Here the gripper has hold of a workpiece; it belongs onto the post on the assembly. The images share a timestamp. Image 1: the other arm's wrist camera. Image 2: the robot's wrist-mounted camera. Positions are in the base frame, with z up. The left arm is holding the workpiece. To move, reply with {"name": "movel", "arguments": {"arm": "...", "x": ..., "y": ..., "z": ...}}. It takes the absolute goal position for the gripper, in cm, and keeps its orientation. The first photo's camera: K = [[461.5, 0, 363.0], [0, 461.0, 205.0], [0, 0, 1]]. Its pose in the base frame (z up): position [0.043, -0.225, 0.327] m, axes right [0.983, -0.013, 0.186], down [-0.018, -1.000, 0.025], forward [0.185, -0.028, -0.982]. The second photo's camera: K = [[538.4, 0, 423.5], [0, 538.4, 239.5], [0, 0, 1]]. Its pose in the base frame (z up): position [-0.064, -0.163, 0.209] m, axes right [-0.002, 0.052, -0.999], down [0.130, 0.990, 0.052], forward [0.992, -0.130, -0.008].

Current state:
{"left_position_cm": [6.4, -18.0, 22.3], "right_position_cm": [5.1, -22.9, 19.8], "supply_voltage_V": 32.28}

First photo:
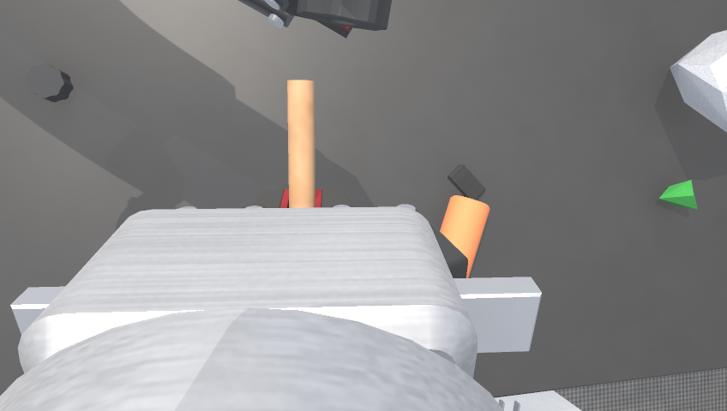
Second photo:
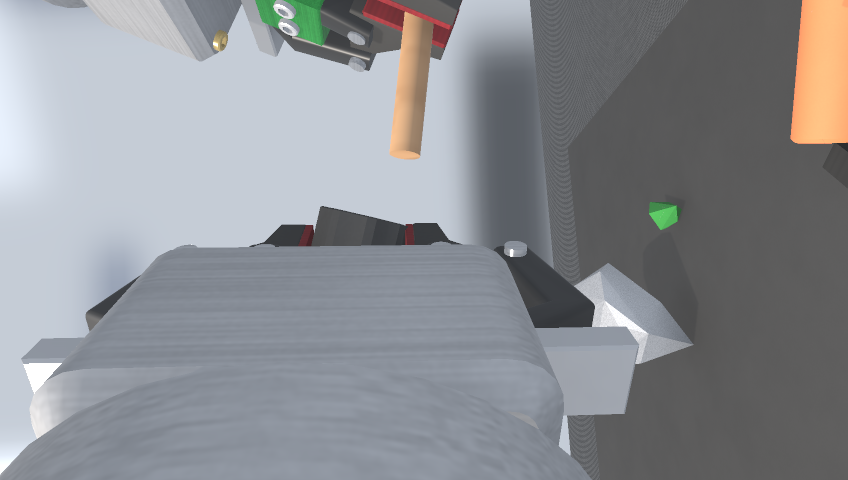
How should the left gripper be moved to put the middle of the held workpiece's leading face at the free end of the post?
{"name": "movel", "arguments": {"arm": "left", "x": 5.5, "y": -19.1, "z": 21.3}}
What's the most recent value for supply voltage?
32.28 V
